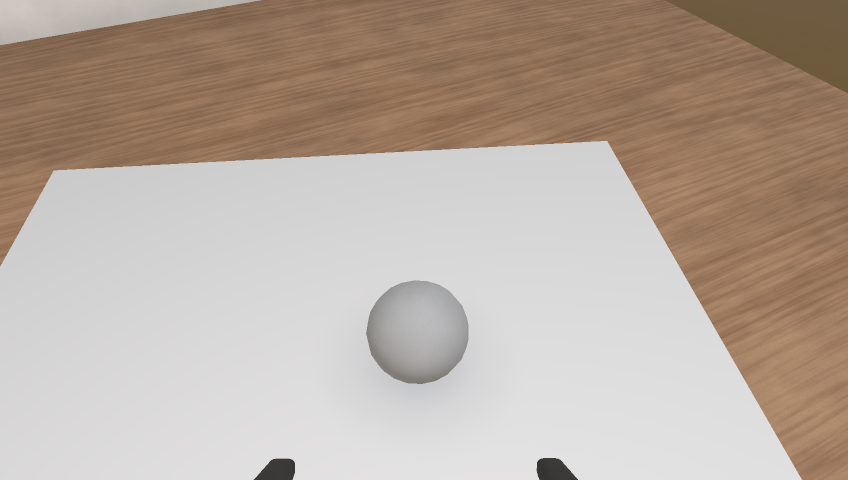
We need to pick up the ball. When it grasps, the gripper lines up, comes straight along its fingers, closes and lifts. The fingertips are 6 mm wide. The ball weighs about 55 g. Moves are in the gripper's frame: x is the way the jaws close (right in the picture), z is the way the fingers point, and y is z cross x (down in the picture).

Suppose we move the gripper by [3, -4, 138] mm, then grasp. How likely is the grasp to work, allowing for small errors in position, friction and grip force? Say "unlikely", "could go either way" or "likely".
unlikely
